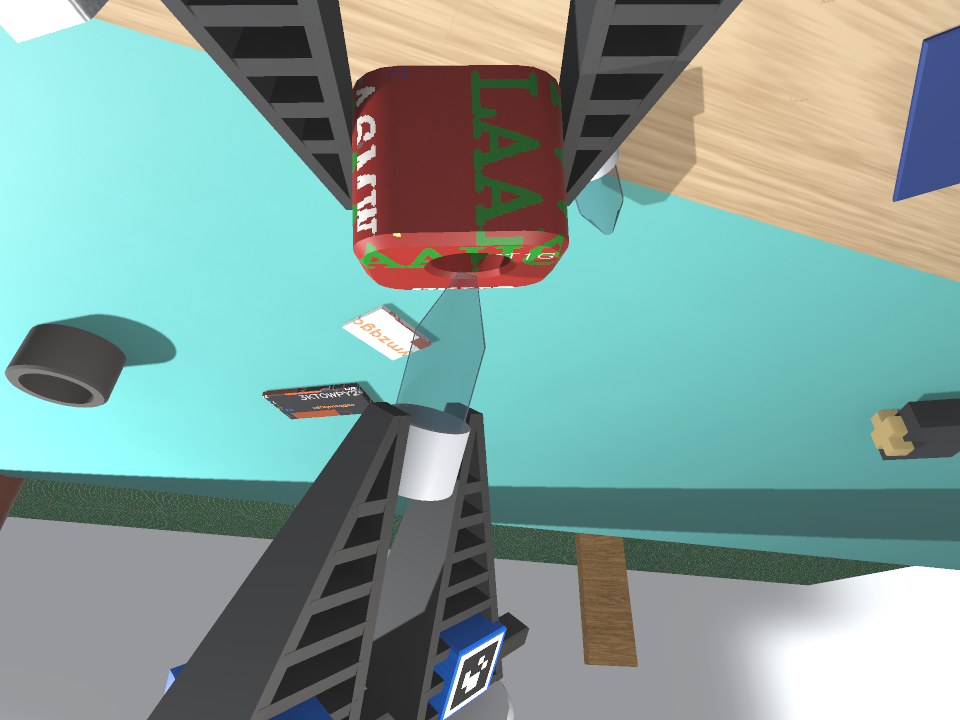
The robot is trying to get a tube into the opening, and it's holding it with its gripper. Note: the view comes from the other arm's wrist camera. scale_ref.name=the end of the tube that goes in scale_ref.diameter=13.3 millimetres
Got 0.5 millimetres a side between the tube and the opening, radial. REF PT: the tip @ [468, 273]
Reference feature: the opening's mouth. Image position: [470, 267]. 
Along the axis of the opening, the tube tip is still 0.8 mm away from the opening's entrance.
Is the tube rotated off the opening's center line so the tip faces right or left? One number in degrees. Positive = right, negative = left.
17
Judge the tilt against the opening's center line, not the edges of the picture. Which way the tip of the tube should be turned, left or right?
It should be turned to the left.
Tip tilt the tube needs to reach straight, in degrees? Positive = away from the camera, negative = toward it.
+14°
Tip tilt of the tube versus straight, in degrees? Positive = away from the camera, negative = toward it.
-14°
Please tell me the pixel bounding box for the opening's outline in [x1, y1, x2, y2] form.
[430, 254, 510, 277]
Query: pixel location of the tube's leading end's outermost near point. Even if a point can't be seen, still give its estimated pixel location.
[467, 273]
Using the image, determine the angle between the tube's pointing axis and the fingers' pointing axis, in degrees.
0°
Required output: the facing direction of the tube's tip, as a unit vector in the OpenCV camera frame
[0.26, -0.96, -0.12]
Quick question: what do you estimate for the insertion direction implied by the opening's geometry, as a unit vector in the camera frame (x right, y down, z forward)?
[-0.03, -0.99, 0.11]
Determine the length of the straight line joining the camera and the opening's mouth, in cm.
9.2 cm
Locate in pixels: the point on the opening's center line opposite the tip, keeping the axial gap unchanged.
[470, 271]
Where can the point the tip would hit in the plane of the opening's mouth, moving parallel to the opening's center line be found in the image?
[467, 269]
